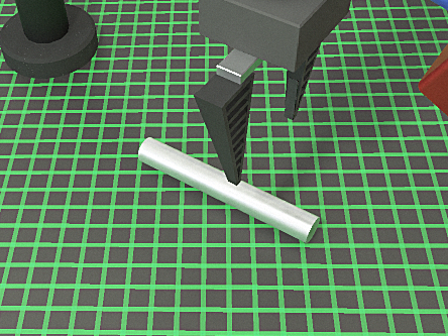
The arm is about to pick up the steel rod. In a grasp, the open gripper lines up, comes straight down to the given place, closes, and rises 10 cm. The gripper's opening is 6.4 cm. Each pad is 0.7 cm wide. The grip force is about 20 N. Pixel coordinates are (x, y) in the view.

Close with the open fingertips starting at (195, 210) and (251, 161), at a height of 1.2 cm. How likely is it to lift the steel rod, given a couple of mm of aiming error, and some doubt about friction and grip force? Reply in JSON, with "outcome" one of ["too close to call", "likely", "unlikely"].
{"outcome": "too close to call"}
